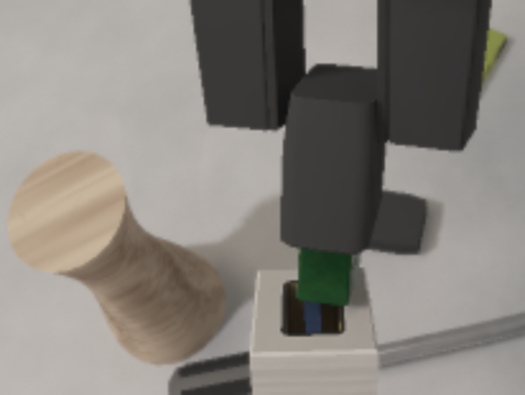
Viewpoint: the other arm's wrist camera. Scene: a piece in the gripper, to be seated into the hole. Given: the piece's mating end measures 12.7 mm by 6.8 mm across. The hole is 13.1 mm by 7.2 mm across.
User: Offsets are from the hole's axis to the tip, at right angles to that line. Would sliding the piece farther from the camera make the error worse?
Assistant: Yes

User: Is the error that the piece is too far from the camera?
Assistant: Yes

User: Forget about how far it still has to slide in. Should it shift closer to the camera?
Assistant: Yes

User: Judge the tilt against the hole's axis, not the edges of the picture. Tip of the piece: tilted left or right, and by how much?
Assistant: Left by 4°

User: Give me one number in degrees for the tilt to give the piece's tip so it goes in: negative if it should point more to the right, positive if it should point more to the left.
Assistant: -4°

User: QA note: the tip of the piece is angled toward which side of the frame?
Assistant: Left

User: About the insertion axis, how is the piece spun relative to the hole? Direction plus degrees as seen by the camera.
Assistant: CW 11°

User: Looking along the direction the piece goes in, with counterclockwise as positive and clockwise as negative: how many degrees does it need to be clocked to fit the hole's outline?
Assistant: 11°

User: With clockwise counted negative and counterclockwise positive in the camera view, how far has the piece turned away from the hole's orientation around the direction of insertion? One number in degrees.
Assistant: -11°

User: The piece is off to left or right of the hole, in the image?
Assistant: Right

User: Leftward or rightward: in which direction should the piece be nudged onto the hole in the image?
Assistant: Leftward

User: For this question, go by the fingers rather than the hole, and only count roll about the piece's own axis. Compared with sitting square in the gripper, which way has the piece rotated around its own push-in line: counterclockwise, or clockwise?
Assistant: It has rotated counterclockwise, by 11 degrees.
